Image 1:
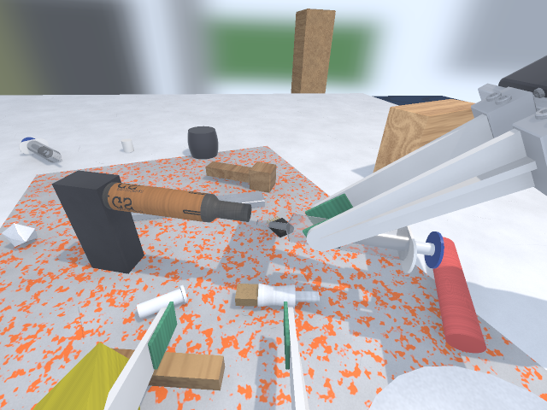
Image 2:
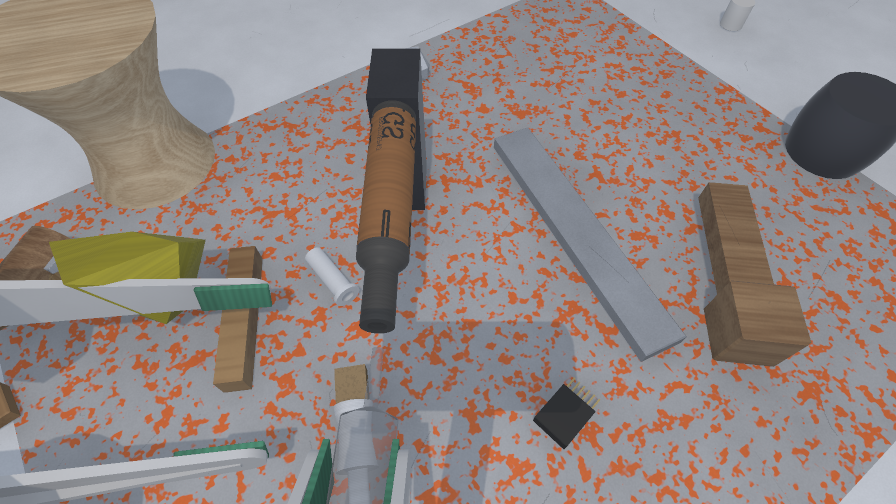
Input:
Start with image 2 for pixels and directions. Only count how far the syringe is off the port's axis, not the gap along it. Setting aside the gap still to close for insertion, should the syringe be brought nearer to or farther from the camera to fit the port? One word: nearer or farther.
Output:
nearer

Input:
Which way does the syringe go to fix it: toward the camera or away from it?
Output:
Toward the camera, 6.2 mm.

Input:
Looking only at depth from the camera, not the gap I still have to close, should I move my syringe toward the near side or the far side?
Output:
Toward the near side.

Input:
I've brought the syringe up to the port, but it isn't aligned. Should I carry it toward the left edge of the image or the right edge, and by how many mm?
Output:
The left edge, 0.9 mm

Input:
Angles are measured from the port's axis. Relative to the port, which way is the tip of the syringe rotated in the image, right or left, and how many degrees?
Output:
Right, 2 degrees

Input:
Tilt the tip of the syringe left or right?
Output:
Left
